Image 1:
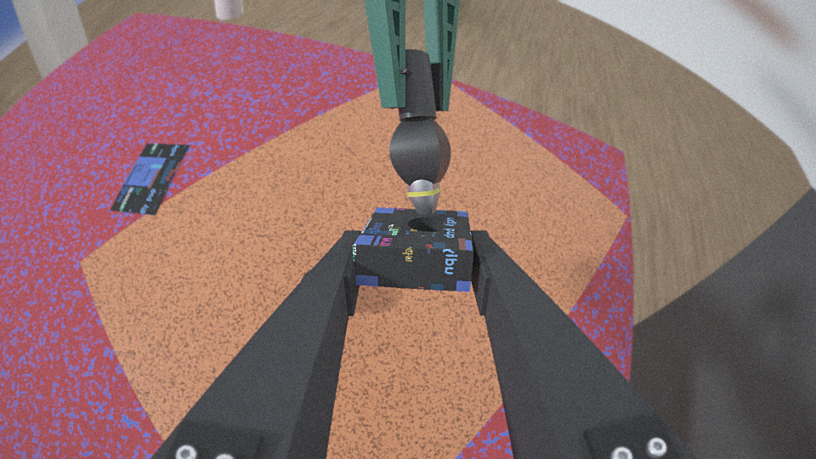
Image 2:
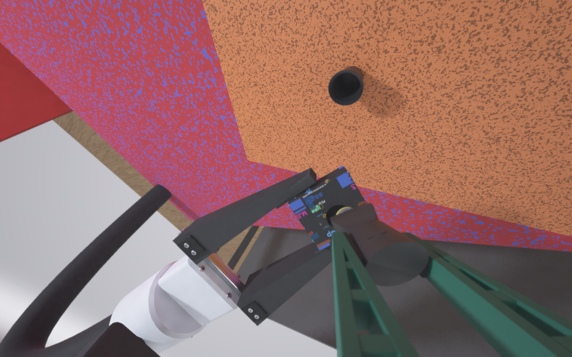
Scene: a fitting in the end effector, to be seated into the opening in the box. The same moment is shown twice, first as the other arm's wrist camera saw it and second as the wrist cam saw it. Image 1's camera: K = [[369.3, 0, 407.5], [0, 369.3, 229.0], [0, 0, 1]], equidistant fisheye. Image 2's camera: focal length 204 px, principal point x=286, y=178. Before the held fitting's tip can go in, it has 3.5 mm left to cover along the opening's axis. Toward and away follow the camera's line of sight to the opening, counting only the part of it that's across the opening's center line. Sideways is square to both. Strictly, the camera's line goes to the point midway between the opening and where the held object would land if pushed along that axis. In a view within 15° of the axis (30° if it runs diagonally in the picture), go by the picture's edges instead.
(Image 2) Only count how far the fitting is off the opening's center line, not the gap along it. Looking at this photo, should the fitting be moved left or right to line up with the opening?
It should be moved left.

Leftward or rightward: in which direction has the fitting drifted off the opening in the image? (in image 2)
Rightward

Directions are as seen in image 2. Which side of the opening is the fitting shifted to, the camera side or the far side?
The camera side, 1.0 mm.

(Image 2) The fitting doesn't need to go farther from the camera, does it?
Yes, it does.

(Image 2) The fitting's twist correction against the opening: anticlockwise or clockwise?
The twist correction is anticlockwise.

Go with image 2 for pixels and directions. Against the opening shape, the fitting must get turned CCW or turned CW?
CCW

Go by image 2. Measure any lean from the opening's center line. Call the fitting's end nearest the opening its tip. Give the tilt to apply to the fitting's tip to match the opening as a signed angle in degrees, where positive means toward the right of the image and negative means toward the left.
+8°

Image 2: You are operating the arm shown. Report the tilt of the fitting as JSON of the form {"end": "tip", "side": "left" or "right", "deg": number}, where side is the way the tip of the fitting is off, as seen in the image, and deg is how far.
{"end": "tip", "side": "left", "deg": 8}

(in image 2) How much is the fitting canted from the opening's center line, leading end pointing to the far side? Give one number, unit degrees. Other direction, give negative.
9

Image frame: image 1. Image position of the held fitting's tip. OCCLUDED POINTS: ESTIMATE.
x=428, y=213

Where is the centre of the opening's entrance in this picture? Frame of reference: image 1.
x=429, y=224

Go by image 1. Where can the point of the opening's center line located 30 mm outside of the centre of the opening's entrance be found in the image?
x=431, y=149

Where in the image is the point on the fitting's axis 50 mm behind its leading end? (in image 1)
x=415, y=90

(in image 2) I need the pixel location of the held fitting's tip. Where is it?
x=344, y=216

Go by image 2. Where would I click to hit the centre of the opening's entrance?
x=338, y=216

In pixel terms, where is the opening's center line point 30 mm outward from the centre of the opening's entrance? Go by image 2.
x=348, y=242

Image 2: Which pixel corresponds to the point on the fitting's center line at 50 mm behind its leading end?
x=377, y=246

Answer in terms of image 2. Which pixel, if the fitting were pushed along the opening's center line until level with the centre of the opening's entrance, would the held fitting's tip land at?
x=343, y=213

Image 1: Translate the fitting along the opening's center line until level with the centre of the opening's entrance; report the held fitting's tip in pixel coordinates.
x=428, y=221

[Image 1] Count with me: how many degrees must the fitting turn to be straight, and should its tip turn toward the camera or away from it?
10 degrees, away from the camera.

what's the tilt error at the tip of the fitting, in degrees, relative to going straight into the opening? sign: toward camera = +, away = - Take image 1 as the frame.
+10°
